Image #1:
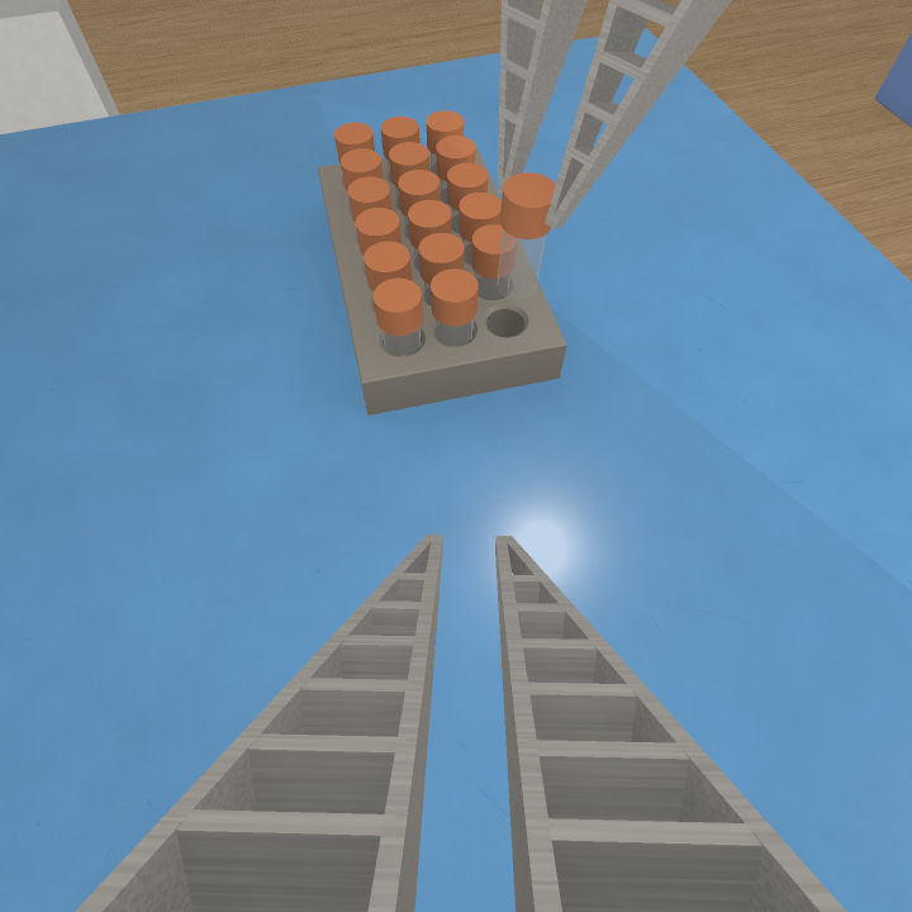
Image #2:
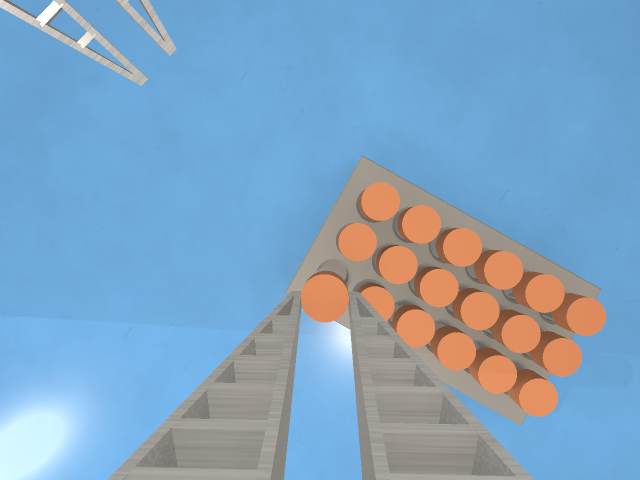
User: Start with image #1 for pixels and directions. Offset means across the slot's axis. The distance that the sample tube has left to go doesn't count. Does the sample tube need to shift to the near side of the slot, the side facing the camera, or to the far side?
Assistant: far

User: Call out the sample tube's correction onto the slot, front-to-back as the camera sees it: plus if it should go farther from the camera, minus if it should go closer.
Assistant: +2.0 mm

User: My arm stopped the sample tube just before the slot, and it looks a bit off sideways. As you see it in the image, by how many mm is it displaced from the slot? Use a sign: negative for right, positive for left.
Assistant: -3.3 mm

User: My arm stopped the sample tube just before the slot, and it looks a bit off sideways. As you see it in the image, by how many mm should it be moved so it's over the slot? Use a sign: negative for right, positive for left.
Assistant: +3.3 mm

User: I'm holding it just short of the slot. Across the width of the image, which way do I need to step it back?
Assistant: To the left.
